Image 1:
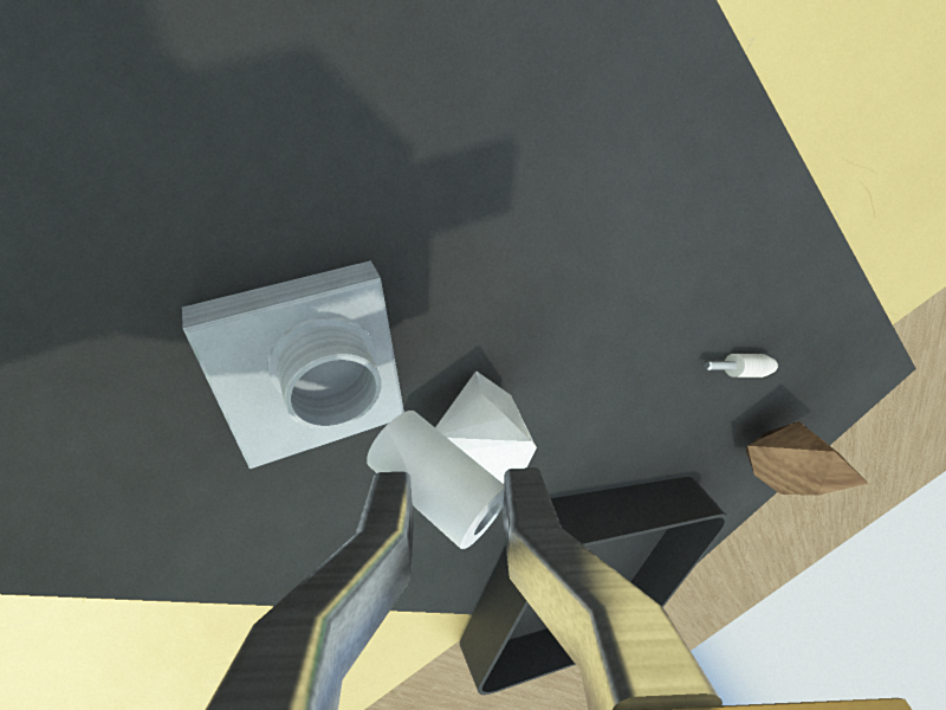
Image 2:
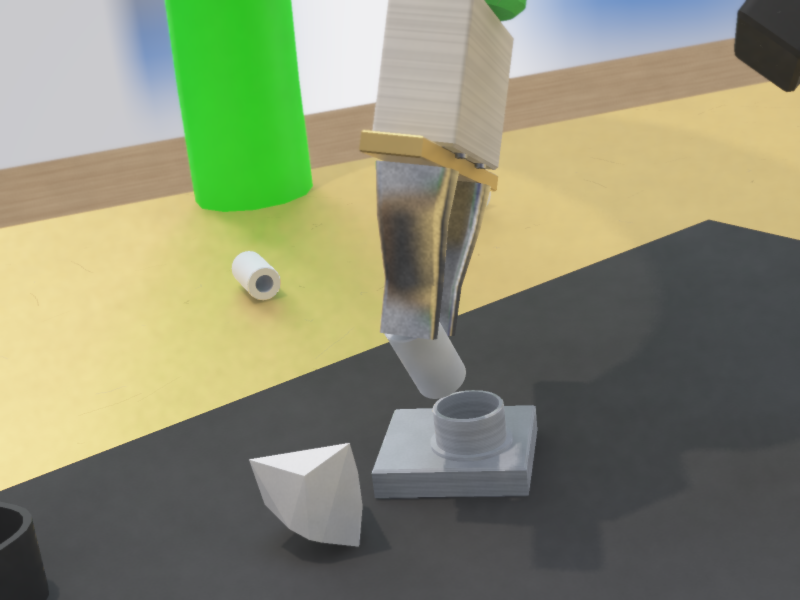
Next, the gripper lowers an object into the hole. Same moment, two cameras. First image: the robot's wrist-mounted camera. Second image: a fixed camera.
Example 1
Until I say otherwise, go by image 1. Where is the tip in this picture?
[392, 438]
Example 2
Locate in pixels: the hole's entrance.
[334, 394]
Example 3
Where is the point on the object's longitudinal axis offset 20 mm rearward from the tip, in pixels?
[453, 491]
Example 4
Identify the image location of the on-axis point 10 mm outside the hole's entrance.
[344, 420]
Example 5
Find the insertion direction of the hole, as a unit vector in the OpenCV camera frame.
[-0.39, -0.58, 0.71]
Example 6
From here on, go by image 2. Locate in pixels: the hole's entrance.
[467, 405]
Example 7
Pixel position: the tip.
[441, 377]
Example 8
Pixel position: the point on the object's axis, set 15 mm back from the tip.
[425, 350]
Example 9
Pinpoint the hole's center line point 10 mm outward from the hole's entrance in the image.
[465, 378]
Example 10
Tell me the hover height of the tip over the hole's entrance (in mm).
14.9 mm
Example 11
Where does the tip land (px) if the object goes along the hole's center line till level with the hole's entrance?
[446, 418]
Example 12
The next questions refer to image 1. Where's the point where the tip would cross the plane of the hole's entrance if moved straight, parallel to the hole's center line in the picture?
[376, 399]
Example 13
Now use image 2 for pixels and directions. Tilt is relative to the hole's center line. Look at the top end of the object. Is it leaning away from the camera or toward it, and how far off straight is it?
Toward the camera, 25 degrees
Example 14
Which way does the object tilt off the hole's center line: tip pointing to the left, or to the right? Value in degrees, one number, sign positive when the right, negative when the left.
+16
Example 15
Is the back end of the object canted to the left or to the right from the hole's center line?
left
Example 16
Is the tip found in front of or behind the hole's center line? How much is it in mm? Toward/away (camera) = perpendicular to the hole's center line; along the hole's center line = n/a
in front, 8.6 mm
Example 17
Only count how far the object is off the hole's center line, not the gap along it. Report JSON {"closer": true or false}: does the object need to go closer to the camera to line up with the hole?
{"closer": false}
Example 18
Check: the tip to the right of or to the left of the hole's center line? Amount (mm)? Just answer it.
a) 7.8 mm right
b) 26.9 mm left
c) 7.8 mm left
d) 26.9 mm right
c
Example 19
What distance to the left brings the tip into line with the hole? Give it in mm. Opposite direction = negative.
-7.8
